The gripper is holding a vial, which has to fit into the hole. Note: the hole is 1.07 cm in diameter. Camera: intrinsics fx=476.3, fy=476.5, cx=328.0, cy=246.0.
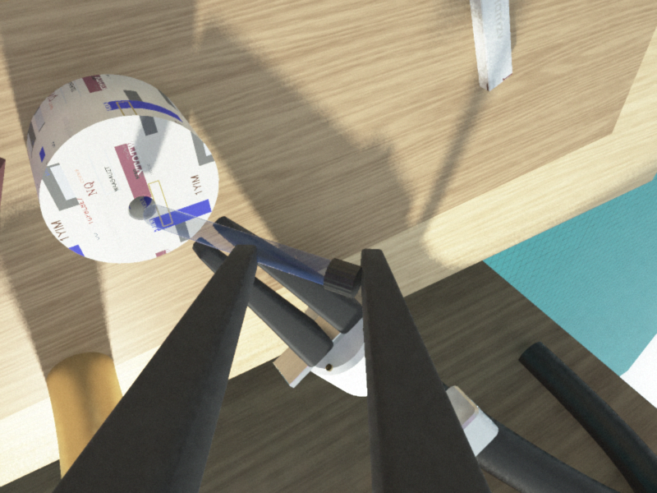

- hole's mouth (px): (142, 207)
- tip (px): (146, 212)
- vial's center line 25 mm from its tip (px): (199, 230)
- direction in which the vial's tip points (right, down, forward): [-0.90, -0.28, 0.32]
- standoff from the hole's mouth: 8 mm
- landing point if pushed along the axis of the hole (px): (141, 201)
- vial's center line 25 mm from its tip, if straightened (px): (165, 250)
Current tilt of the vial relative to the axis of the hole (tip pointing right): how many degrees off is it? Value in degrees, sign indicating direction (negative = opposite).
-34
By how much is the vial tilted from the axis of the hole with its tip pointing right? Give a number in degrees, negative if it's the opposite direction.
-34
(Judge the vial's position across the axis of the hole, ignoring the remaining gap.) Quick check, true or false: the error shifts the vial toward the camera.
True
